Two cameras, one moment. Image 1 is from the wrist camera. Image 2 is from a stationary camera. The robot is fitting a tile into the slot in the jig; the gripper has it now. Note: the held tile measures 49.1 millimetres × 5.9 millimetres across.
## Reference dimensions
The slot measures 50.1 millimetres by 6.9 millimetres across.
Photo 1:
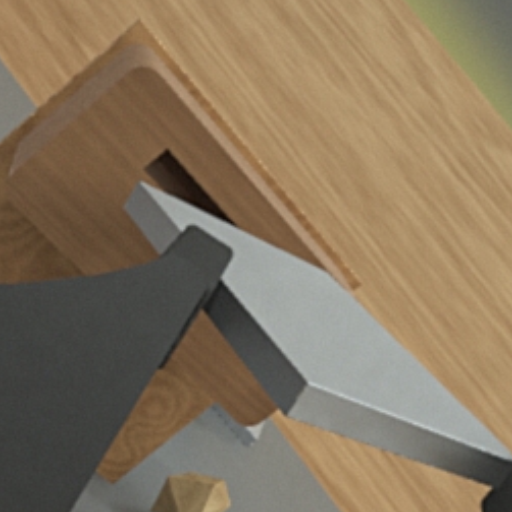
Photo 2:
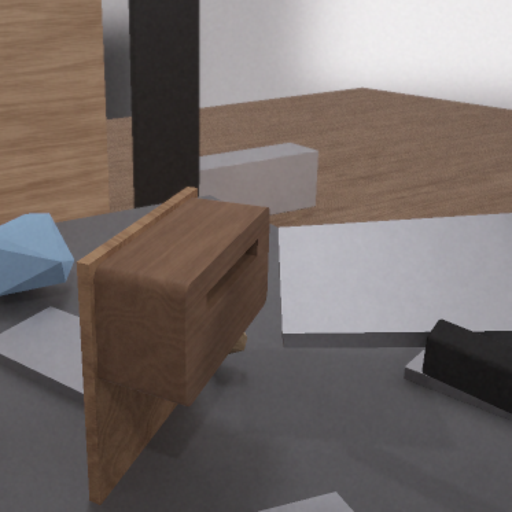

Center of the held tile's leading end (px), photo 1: (232,241)
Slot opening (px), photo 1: (232,244)
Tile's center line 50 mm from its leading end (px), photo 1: (346,367)
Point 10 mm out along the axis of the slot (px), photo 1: (237,259)
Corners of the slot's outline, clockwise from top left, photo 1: (142,169), (167,148), (313,311), (290,329)
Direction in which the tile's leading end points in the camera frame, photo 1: [-0.46, -0.52, 0.72]
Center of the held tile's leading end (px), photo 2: (280,282)
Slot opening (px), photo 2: (234,273)
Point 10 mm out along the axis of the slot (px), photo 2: (264,278)
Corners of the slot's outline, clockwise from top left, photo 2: (257,238), (257,256), (206,313), (206,293)
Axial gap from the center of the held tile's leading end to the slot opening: 17 mm
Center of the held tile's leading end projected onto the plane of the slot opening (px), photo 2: (228,272)
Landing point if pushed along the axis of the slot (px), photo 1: (223,216)
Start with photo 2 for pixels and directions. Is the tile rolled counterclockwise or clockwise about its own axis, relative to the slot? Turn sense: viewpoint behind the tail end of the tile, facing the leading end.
Counterclockwise
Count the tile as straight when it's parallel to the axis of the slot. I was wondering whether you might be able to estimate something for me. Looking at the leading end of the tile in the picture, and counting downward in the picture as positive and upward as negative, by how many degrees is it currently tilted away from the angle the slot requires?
+13°
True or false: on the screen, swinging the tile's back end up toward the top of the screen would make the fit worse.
True
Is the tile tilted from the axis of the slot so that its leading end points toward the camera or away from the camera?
Toward
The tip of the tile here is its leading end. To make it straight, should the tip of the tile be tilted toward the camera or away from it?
The tip should be tilted 11° away from the camera.
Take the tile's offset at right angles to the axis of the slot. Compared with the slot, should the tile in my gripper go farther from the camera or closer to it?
It should go farther from the camera.
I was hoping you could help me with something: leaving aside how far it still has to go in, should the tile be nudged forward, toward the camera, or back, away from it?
back
